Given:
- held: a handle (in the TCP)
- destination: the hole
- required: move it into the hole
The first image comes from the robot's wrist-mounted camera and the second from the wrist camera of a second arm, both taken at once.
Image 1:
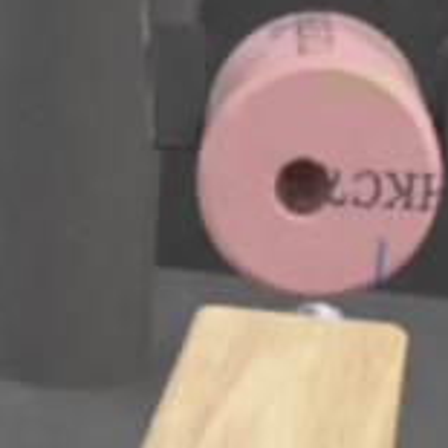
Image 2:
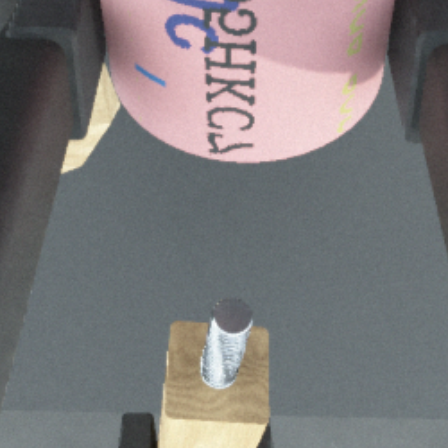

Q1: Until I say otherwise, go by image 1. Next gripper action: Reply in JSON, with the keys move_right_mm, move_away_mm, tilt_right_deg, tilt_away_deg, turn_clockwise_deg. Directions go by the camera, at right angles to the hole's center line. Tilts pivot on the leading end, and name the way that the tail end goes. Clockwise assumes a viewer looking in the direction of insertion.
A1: {"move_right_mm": -0.7, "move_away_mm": 2.5, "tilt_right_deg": 7, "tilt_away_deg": 1, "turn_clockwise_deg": 0}
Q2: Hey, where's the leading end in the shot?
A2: [316, 335]
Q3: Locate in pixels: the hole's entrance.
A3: [302, 189]
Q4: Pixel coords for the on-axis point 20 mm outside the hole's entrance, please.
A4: [304, 229]
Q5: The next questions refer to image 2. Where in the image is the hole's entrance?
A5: [229, 56]
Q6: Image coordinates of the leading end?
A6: [232, 316]
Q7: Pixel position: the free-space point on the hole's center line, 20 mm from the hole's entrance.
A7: [229, 145]
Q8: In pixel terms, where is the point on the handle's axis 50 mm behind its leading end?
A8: [204, 424]
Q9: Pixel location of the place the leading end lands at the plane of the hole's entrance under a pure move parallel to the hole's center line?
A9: [231, 70]
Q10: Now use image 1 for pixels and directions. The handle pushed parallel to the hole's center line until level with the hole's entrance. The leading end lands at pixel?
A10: [306, 172]
